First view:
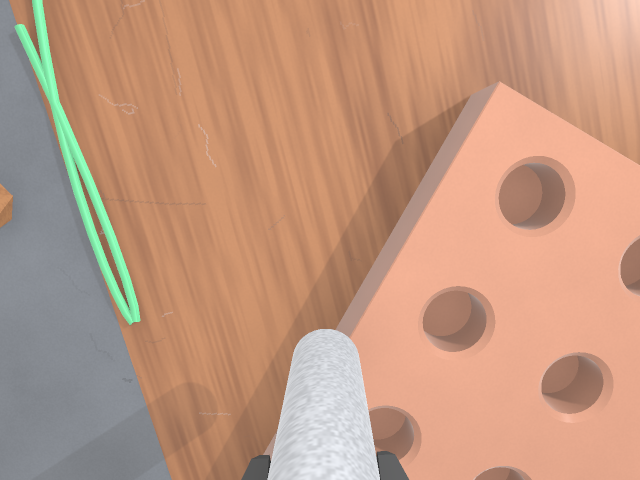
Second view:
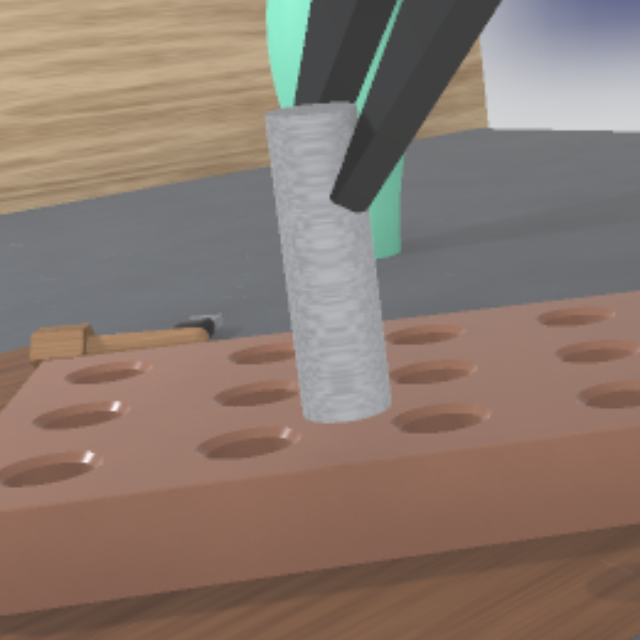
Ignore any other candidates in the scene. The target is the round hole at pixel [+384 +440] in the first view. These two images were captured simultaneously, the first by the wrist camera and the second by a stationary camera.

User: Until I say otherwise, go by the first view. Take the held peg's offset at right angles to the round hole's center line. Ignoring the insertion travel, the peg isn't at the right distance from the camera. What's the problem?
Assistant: It's too close to the camera.
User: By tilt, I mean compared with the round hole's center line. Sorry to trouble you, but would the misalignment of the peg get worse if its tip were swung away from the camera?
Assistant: Yes
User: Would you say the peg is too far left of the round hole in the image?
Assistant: Yes
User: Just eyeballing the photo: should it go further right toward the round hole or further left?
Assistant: It should go further right.
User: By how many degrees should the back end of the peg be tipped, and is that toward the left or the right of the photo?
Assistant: 2°, toward the right.
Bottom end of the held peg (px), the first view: (325, 361)
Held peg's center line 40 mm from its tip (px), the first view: (324, 445)
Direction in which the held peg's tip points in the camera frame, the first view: [0.02, -0.13, 0.99]
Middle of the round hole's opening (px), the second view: (441, 417)
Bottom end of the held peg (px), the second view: (347, 408)
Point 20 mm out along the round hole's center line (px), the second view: (432, 337)
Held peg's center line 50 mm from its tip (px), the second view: (319, 182)
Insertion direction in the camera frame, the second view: [0.08, 0.98, 0.17]
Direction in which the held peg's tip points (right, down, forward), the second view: [0.07, 0.98, 0.21]
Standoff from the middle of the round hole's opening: 1.5 cm
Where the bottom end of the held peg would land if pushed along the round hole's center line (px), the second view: (355, 472)
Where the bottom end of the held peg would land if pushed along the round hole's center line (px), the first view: (324, 341)
